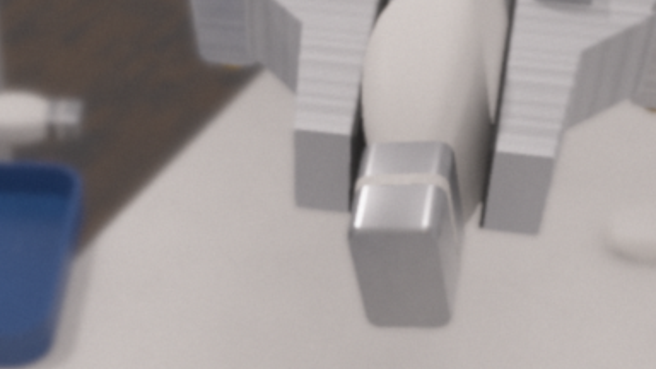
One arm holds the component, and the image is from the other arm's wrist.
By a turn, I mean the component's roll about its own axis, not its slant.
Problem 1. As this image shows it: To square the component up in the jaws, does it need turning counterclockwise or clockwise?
clockwise
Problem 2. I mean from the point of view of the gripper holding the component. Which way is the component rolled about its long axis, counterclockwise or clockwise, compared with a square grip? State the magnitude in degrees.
11 degrees clockwise
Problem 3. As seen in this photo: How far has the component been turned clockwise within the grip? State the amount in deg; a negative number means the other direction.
-11
